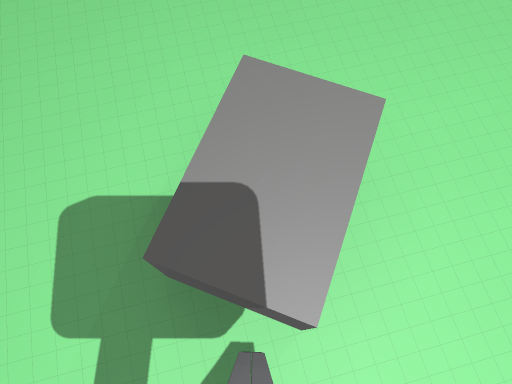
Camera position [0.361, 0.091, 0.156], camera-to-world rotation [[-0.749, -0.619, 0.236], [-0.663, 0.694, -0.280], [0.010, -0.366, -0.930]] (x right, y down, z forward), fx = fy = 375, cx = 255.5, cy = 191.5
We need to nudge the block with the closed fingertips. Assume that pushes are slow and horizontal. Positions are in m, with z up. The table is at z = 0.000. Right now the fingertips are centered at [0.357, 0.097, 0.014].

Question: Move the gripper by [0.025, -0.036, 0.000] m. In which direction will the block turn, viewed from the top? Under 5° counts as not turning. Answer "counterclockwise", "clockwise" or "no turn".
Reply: no turn

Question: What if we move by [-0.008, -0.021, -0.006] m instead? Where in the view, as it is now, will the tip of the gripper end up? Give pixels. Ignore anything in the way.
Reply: [305, 329]

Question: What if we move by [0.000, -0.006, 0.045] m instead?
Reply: [268, 350]
